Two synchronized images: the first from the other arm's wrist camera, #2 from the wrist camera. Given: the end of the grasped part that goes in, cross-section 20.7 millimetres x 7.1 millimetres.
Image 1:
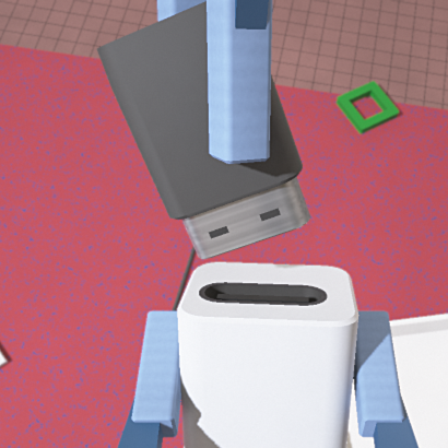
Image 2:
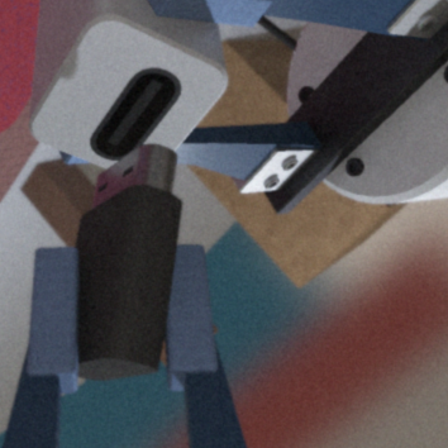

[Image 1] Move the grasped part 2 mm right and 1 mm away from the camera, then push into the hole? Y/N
No. Swing the grasped part's tail end 21.6 degrees right, pivoting on its tip. Then make that move, and guide it straight in.

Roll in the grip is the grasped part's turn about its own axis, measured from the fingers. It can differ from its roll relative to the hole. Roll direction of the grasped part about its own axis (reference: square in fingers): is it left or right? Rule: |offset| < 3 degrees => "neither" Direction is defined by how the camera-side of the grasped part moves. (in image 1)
Left
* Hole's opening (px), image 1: (262, 293)
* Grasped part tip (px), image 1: (254, 237)
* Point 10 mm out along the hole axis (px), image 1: (263, 240)
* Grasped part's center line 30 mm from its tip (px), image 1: (183, 60)
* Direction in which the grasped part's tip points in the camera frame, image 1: [0.35, 0.85, 0.40]
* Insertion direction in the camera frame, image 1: [-0.02, 0.91, 0.42]
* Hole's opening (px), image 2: (134, 117)
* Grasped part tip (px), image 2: (135, 166)
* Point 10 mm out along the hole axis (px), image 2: (135, 155)
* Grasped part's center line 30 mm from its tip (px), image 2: (109, 333)
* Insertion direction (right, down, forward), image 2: [-0.02, -0.78, 0.62]
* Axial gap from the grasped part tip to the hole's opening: 11 mm
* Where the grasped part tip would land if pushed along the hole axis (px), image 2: (134, 125)
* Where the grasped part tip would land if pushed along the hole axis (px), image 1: (253, 295)

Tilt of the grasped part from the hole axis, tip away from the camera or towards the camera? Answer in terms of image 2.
Towards
